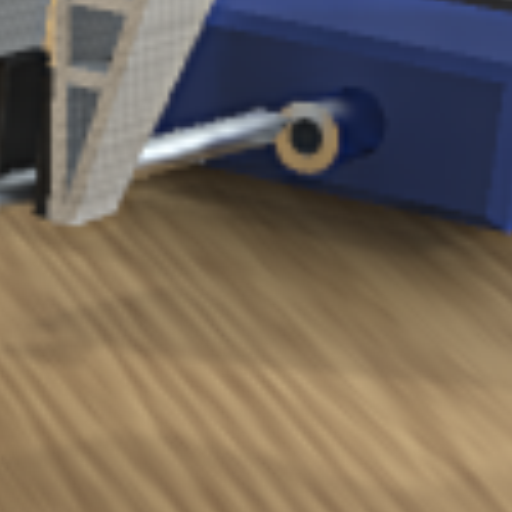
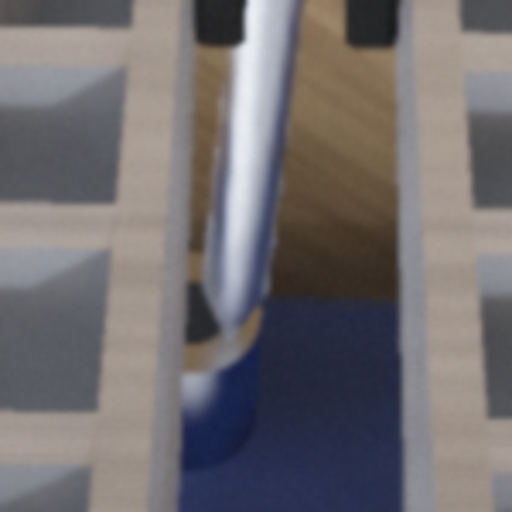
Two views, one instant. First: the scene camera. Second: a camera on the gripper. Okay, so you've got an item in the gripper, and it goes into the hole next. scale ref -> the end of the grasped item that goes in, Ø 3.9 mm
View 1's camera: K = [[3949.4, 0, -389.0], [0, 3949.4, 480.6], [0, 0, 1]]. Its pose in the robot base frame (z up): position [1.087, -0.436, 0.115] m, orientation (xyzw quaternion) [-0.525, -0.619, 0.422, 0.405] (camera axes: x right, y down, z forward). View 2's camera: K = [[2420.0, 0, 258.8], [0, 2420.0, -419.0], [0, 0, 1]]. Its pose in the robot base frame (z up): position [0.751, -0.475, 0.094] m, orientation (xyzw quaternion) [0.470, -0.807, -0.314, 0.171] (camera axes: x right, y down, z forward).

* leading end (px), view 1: [289, 120]
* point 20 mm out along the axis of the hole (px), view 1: [217, 164]

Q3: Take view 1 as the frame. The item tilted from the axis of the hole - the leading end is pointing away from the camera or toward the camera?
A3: toward
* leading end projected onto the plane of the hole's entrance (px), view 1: [290, 119]
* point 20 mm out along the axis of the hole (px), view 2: [194, 113]

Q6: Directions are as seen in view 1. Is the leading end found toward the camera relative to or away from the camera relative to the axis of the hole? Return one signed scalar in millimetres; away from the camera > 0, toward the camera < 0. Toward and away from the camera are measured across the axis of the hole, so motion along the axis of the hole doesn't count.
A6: 1

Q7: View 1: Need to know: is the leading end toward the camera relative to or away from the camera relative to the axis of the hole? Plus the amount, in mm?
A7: 1 mm away
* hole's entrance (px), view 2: [192, 312]
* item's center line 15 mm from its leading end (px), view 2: [246, 190]

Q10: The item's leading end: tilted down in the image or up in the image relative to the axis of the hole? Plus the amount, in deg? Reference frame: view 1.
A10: 1° down
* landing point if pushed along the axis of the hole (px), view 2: [228, 337]
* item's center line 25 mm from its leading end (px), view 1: [167, 151]

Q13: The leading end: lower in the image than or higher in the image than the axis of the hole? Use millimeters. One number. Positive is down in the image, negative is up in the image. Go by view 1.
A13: -2

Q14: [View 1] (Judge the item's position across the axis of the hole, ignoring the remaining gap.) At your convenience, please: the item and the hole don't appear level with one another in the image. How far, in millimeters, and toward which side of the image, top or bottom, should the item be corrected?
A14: Toward the bottom, 2 mm
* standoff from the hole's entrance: 0 mm
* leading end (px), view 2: [228, 335]
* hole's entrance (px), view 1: [305, 137]
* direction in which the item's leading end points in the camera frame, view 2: [-0.07, 0.74, 0.66]
